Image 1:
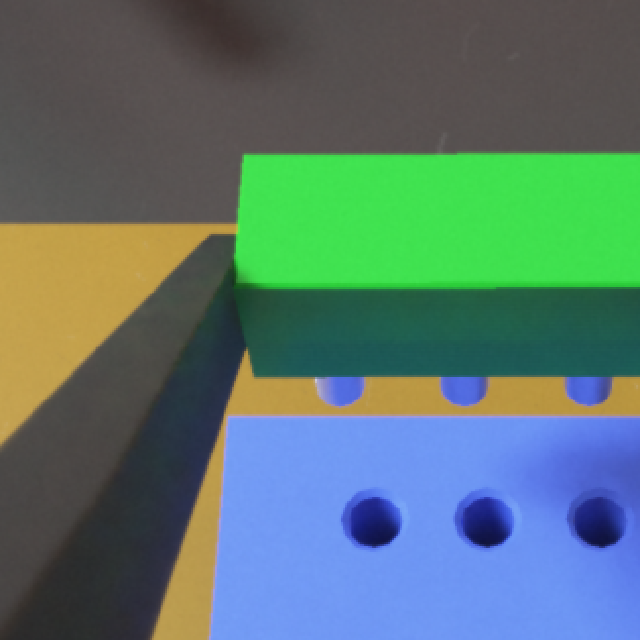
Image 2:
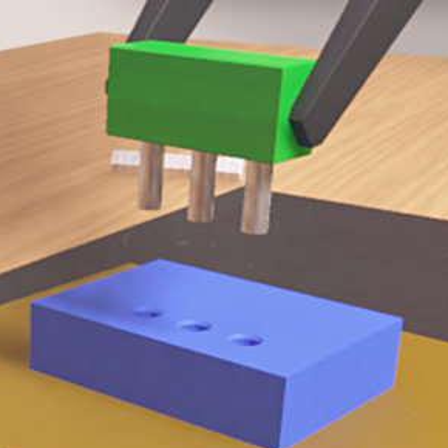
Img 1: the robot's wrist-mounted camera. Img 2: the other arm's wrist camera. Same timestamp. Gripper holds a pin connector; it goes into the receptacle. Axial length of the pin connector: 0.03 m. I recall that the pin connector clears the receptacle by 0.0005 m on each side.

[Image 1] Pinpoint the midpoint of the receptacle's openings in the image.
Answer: [487, 519]
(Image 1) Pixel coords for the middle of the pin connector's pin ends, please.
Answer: [464, 384]
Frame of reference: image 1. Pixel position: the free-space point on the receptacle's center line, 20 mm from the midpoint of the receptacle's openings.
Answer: [489, 438]
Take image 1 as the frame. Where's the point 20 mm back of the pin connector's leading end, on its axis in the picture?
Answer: [463, 280]
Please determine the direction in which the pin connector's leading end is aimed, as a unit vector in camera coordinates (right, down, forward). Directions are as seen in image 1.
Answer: [0.01, 0.56, 0.83]
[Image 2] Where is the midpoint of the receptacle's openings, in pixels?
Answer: [194, 325]
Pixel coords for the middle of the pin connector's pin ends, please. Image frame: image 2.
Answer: [199, 219]
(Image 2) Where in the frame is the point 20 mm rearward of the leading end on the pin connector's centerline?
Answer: [208, 111]
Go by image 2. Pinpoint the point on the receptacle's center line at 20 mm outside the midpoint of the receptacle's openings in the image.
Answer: [201, 227]
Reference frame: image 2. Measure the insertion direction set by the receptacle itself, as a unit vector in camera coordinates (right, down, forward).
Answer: [-0.02, 0.92, 0.40]
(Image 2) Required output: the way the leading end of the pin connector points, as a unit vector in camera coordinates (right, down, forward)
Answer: [-0.02, 0.92, 0.40]
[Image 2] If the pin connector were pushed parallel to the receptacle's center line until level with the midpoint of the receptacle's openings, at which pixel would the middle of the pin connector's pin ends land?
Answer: [191, 333]
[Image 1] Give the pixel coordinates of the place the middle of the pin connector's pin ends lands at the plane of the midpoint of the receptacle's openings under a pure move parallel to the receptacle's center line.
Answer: [465, 481]
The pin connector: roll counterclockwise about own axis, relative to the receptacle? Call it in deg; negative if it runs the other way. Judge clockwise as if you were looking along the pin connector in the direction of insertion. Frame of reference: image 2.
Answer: 0
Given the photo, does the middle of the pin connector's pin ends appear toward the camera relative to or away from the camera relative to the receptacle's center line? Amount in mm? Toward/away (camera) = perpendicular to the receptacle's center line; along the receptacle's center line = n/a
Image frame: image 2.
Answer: 5 mm toward
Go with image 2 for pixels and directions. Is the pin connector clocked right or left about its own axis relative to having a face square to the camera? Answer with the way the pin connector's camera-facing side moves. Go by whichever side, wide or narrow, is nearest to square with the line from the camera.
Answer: left
